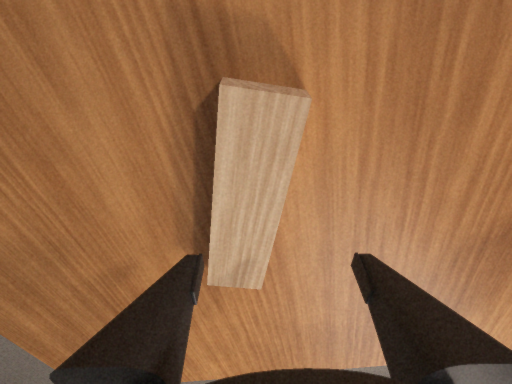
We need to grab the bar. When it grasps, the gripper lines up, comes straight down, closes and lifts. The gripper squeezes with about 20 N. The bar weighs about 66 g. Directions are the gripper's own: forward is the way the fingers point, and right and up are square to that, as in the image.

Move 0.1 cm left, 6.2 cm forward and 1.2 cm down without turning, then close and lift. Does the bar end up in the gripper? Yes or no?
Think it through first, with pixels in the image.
Open fingertips: [219, 198] and [317, 197]
Their height above the table: 0.3 cm
Way in: a finger hits the bar at [216, 215].
Answer: No

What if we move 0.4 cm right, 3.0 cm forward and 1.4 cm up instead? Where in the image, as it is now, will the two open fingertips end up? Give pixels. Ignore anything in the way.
[217, 195] and [347, 194]

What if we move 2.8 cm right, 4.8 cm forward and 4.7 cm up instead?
[264, 116] and [398, 116]

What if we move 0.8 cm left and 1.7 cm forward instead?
[192, 233] and [325, 232]
